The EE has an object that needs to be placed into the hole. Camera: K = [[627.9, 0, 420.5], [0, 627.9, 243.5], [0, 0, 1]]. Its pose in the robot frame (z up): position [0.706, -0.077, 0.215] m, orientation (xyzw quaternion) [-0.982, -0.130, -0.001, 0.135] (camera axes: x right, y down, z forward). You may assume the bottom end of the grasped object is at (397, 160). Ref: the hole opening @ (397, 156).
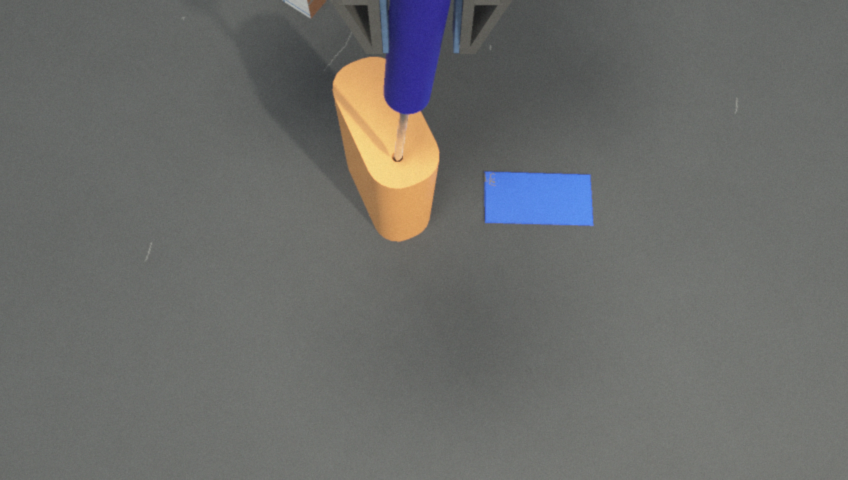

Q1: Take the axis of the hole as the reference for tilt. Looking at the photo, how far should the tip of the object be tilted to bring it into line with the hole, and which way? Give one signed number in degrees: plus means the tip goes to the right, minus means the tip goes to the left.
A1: 3°
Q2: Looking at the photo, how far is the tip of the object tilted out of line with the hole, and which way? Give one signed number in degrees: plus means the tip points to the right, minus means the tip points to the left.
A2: -3°
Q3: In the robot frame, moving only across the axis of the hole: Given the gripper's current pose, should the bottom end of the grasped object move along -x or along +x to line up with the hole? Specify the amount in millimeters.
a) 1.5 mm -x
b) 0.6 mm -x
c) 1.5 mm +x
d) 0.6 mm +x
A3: b
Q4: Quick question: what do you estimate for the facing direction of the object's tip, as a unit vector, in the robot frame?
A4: [-0.05, -0.03, -1.00]
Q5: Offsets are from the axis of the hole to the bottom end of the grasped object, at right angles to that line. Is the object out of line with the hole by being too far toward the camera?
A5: Yes
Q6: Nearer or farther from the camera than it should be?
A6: nearer
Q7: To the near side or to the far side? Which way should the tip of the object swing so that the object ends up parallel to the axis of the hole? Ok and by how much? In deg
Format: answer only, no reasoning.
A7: Far side, 1°
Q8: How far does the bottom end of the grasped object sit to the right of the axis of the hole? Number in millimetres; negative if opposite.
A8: 0.0
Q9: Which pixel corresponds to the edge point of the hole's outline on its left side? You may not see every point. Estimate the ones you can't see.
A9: (391, 156)
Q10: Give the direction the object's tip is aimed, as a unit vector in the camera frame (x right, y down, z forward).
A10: [-0.09, 0.28, 0.96]
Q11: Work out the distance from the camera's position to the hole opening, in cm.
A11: 17.6 cm
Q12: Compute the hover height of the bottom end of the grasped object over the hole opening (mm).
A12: 2.8 mm
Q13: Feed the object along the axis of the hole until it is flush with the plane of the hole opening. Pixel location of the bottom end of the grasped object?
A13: (397, 164)
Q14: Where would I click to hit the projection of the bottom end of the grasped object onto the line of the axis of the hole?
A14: (397, 152)
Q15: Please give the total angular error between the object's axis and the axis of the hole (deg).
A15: 3°
